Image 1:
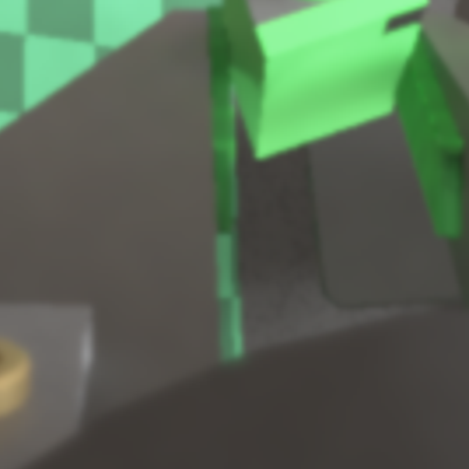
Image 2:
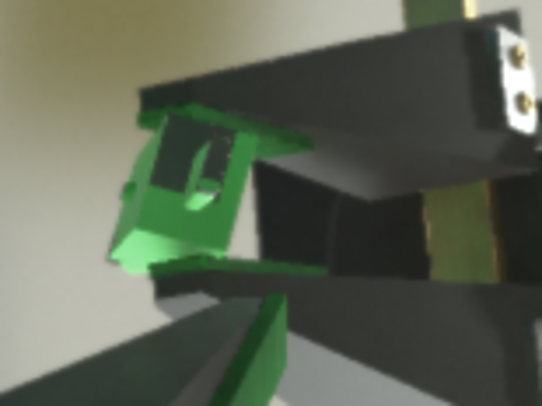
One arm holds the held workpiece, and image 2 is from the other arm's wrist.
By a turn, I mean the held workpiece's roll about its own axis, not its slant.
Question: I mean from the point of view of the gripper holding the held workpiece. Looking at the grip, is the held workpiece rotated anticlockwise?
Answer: yes
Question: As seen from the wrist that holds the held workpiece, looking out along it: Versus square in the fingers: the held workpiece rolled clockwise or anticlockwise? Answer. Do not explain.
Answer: anticlockwise
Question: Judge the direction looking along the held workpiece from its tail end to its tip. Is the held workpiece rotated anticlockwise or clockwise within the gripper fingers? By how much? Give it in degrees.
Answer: 20 degrees anticlockwise
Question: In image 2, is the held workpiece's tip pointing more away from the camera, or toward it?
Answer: toward
